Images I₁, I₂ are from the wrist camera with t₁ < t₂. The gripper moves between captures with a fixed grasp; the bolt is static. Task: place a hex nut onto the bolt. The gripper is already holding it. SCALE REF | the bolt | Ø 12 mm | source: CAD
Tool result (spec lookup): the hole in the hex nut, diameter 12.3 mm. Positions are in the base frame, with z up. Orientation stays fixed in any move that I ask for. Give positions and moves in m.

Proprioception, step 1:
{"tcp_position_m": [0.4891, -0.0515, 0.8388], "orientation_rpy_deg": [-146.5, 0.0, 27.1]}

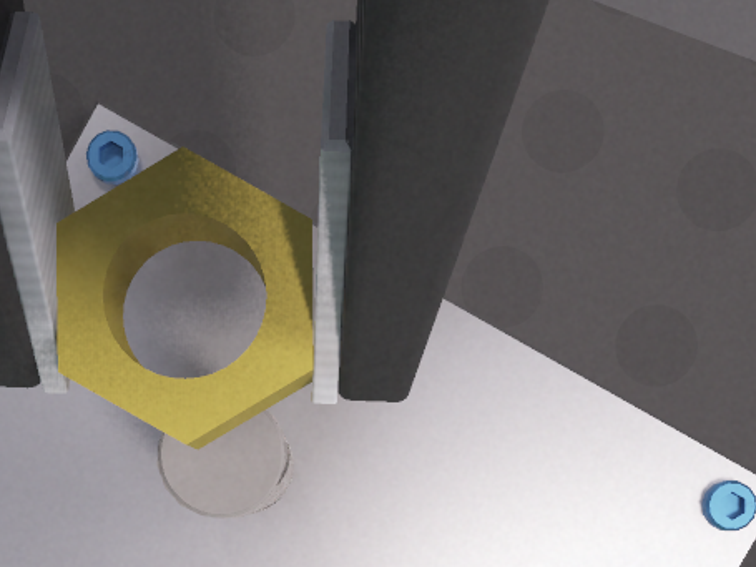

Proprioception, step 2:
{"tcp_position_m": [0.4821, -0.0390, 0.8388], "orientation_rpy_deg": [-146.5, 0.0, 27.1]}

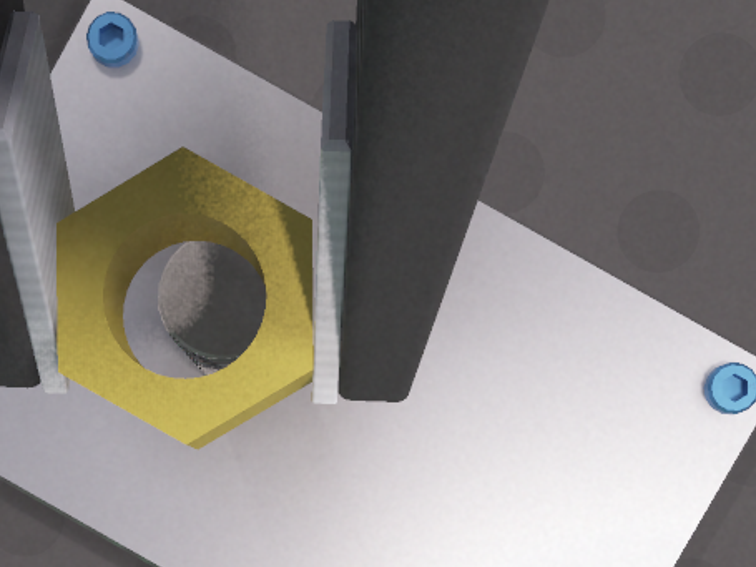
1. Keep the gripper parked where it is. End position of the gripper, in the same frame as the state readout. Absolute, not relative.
[0.4821, -0.0390, 0.8388]
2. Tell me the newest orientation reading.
[-146.5, 0.0, 27.1]
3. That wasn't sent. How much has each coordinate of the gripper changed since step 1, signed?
[-0.0070, 0.0125, 0.0000]
